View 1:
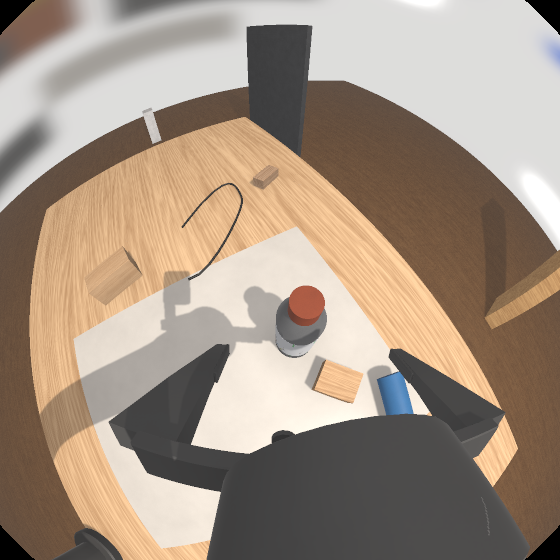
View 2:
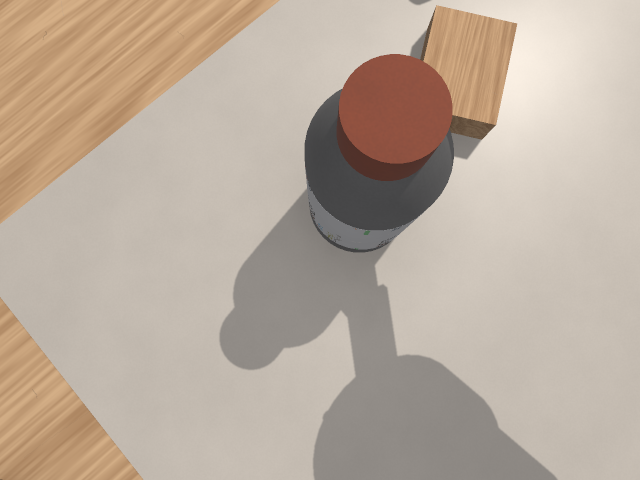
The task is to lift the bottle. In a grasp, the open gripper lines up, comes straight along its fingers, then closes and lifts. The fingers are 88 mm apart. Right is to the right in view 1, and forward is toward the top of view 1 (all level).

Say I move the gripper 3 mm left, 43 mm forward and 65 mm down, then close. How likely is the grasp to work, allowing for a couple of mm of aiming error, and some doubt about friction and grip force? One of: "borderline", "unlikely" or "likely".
borderline
